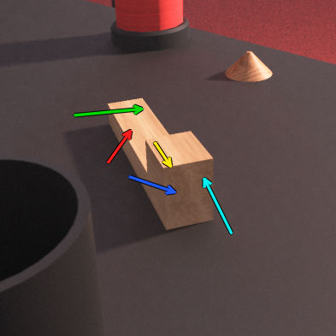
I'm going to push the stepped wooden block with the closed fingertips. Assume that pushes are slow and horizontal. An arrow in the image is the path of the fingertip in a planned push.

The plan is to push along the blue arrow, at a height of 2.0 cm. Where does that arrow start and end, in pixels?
From [130, 176] to [174, 192]

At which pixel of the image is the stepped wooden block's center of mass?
[157, 155]

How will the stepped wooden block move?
It slides, and turns counterclockwise by about 10° (seen from above).
